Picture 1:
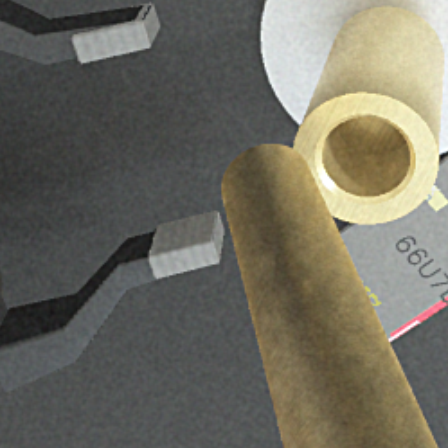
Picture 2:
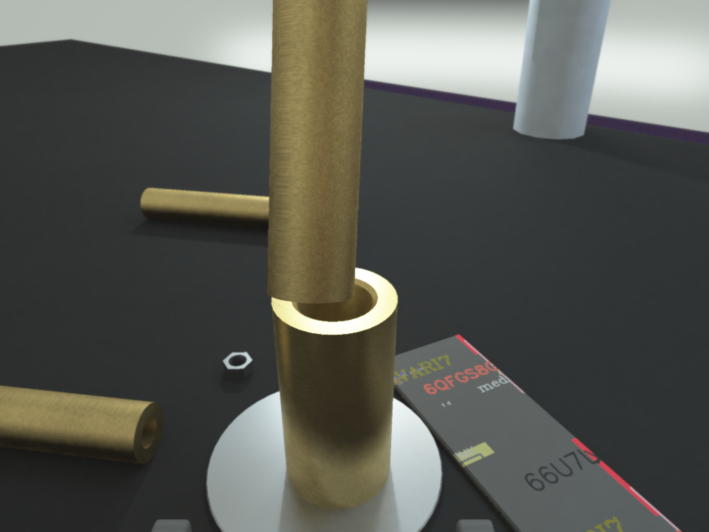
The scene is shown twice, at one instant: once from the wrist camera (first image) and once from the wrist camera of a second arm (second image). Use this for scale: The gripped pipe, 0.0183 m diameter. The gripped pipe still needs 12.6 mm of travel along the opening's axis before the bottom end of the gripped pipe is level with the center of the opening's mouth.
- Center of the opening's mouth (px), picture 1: [365, 160]
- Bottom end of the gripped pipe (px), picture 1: [267, 185]
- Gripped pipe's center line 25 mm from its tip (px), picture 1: [288, 245]
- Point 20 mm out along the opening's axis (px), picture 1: [355, 206]
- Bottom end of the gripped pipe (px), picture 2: [311, 293]
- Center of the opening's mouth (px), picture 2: [334, 297]
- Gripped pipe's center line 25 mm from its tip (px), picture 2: [314, 173]
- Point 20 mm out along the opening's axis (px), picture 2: [333, 225]
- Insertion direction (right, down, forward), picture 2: [0.00, 0.87, 0.49]
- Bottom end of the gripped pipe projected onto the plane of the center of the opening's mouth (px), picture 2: [313, 341]
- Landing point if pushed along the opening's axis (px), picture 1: [278, 157]
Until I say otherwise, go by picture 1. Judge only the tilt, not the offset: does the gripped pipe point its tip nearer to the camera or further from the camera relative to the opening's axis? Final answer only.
Further
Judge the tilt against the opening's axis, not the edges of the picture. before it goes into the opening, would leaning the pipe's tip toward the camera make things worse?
no
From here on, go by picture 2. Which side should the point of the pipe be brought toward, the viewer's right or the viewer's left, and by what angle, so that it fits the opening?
The viewer's right, 4°
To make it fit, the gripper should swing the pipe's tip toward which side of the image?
Right
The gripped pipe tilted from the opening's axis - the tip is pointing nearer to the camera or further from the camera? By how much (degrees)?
Nearer, 20°
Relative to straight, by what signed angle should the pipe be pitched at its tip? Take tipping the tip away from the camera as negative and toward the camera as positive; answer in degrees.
-20°
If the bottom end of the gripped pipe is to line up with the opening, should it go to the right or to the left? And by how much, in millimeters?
Right, 5 mm
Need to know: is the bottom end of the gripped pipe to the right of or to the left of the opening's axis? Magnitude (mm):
Left, 5 mm
